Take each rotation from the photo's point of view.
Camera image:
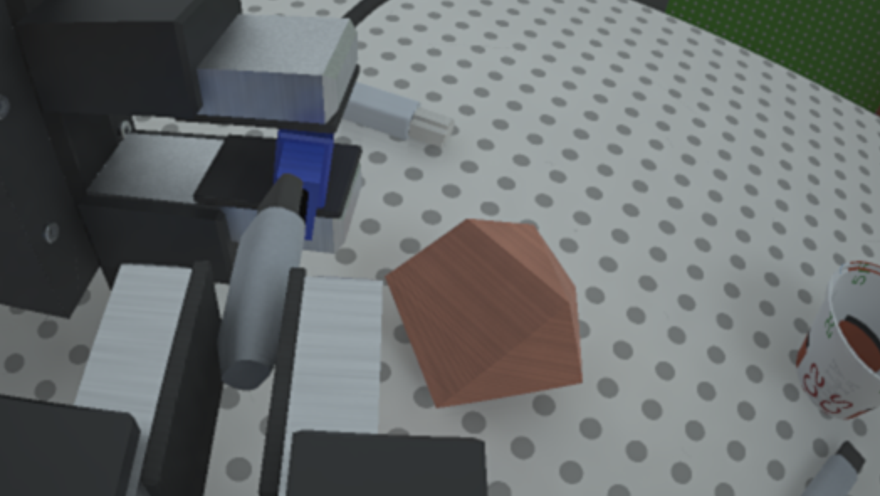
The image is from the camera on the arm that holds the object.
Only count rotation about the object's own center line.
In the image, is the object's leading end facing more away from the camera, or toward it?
Away
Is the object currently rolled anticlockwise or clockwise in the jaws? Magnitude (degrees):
30° clockwise
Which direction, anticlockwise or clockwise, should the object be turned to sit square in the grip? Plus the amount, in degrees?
30° anticlockwise
